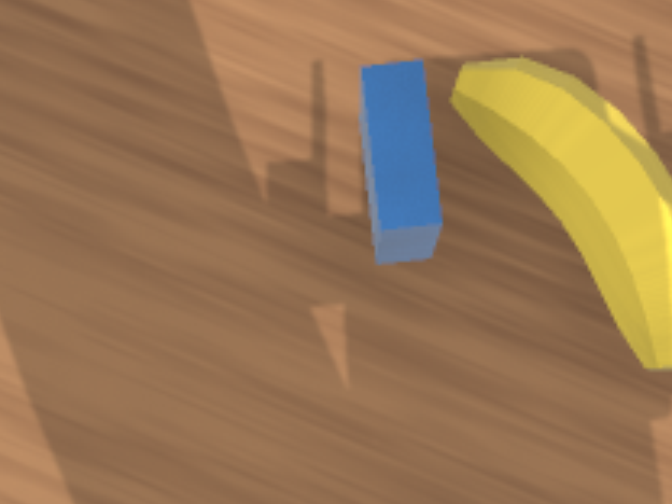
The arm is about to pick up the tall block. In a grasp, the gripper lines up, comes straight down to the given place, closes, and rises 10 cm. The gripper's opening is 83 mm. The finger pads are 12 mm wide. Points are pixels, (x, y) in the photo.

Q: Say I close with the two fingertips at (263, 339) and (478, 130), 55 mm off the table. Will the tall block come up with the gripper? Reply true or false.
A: false
